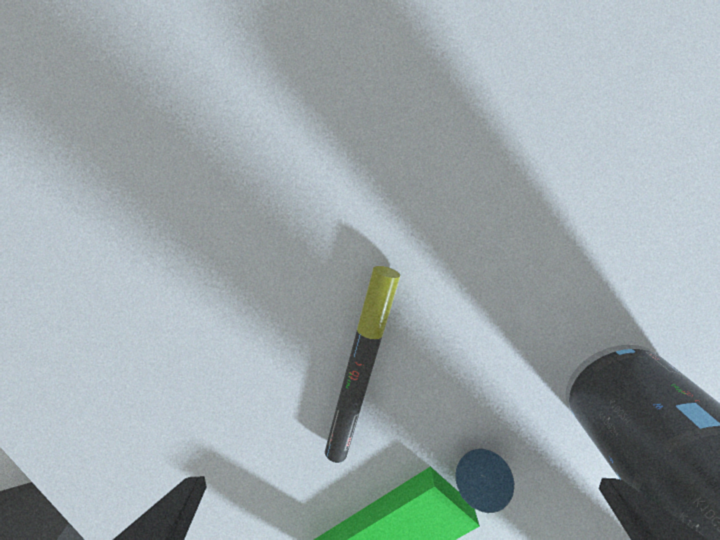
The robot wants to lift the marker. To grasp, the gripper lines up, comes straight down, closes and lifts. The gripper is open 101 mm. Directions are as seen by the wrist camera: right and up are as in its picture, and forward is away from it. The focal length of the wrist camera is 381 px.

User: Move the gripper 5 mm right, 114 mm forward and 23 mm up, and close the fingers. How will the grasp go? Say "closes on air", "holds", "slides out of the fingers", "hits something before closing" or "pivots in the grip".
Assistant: closes on air

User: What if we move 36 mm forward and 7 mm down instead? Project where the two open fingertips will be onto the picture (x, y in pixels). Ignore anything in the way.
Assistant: [247, 444] and [534, 445]

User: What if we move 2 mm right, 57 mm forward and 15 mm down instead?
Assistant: [268, 440] and [515, 441]
